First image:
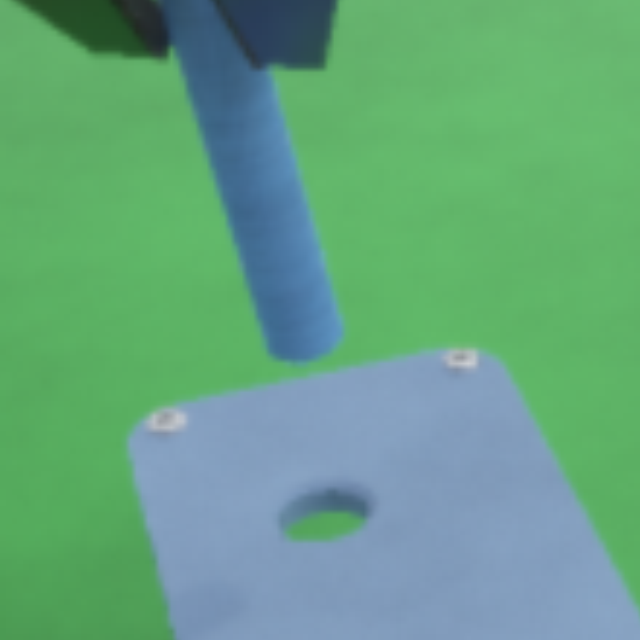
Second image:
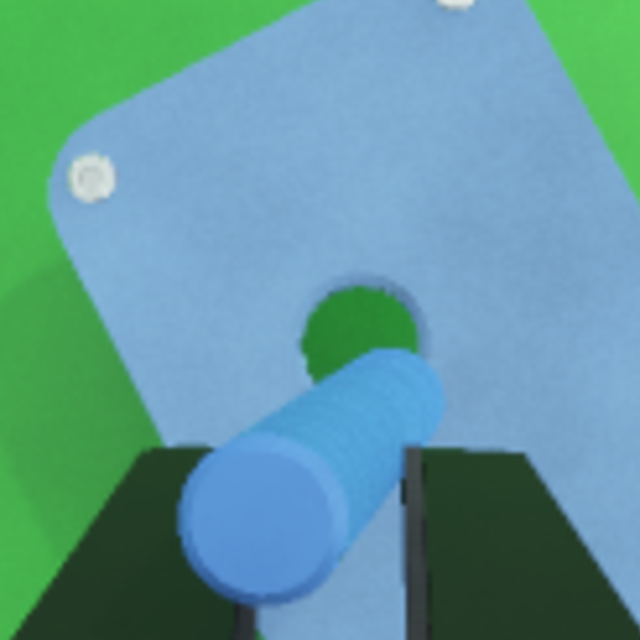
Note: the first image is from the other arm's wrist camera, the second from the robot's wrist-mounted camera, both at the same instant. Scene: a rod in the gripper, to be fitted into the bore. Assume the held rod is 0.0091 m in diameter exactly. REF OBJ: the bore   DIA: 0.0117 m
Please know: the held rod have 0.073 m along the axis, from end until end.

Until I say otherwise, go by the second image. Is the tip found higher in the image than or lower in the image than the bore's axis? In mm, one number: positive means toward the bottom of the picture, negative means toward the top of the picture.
6.7
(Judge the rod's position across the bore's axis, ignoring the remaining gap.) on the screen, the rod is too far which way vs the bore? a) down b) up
a
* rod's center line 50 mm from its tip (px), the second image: [316, 471]
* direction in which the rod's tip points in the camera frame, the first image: [0.15, 0.77, 0.62]
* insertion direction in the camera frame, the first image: [0.05, 0.84, 0.54]
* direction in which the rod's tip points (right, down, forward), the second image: [0.13, 0.03, 0.99]
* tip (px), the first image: [306, 342]
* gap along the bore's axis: 28.7 mm
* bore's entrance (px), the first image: [322, 509]
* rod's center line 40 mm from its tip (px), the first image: [217, 42]
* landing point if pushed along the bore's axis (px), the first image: [335, 543]
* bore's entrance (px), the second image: [359, 342]
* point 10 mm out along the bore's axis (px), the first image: [312, 443]
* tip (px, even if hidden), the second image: [391, 401]
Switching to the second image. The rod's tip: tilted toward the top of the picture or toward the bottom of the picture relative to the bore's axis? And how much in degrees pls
up, 7 deg
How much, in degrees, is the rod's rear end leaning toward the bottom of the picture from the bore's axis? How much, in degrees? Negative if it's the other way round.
7
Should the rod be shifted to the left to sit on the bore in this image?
Yes
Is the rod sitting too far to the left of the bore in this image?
No
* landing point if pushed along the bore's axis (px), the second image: [397, 412]
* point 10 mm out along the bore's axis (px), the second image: [355, 336]
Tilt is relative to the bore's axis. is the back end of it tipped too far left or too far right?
left
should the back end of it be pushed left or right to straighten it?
right
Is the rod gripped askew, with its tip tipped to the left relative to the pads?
no
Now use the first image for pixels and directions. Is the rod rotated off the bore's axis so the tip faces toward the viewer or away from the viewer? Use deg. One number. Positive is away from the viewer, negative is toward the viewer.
5
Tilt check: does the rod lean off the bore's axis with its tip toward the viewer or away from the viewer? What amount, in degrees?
away, 5 deg
